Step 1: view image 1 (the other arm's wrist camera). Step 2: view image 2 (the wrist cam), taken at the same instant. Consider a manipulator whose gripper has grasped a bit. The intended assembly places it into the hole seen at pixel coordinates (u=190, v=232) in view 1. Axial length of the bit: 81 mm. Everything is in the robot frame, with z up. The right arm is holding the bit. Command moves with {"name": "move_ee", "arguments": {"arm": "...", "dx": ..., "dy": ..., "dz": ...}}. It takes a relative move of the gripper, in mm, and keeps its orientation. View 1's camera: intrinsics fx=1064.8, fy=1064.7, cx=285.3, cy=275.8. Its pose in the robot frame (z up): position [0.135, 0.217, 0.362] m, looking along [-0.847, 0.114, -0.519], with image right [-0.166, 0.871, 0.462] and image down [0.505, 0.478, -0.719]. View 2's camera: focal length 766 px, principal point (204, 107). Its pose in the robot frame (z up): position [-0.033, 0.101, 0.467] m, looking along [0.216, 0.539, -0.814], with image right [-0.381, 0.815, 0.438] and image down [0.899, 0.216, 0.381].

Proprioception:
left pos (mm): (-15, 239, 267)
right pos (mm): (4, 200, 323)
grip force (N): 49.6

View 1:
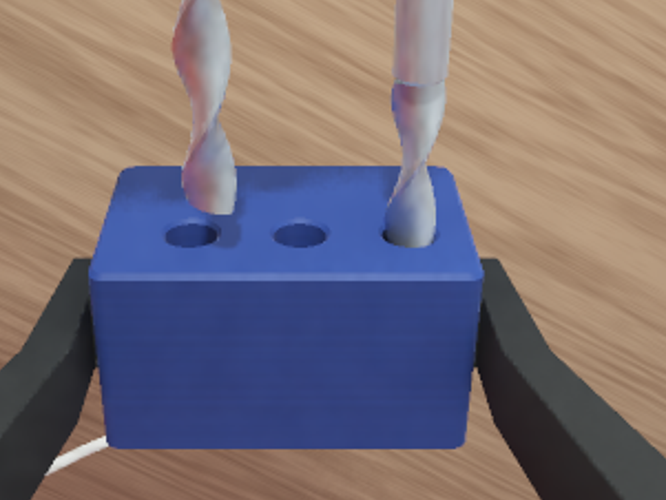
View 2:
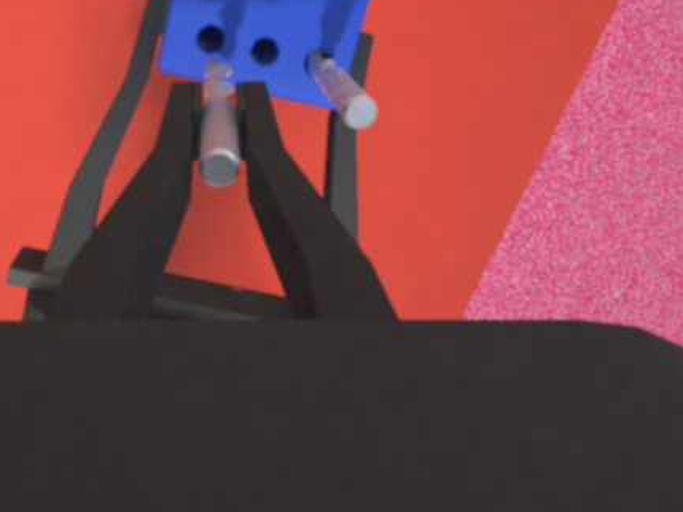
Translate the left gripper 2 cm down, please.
{"name": "move_ee", "arguments": {"arm": "left", "dx": 0, "dy": 0, "dz": -20}}
